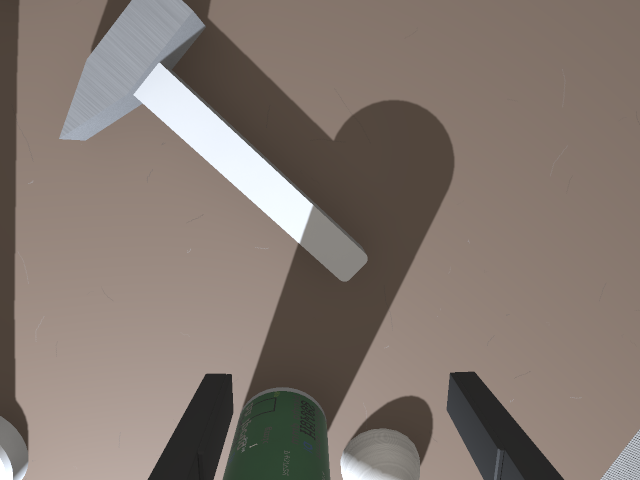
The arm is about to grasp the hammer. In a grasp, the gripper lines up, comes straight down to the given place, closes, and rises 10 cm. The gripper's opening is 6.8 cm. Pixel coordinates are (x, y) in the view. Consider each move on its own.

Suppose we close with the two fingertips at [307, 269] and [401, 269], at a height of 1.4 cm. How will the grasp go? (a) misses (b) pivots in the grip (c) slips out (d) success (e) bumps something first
c

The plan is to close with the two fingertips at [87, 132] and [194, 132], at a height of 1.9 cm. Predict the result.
A finger hits the hammer on the way in.

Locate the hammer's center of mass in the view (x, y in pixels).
[149, 71]
